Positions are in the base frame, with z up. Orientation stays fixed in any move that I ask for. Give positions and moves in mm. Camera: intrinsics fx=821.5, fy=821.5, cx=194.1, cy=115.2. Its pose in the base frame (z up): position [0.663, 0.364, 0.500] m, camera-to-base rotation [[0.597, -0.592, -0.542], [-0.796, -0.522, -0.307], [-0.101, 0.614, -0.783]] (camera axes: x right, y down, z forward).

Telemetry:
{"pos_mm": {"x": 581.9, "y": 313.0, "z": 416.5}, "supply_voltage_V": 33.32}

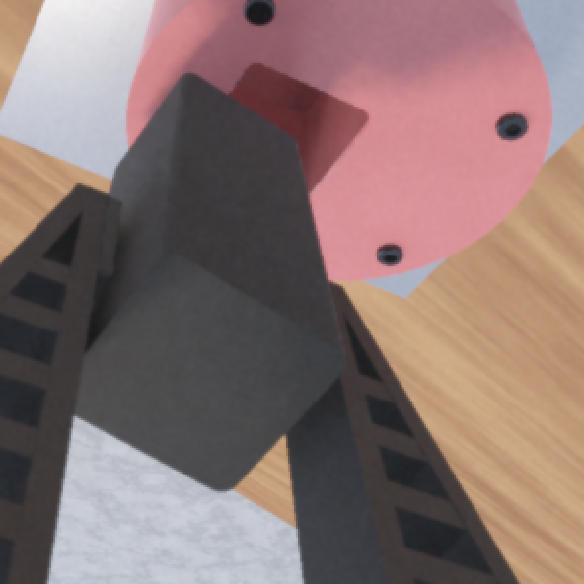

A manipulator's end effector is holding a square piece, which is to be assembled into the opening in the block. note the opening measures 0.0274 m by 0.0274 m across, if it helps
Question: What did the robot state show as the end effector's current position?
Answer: {"x": 581.9, "y": 313.0, "z": 416.5}
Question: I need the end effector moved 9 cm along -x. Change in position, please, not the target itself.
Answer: {"x": -90.0, "y": 0.0, "z": 0.0}
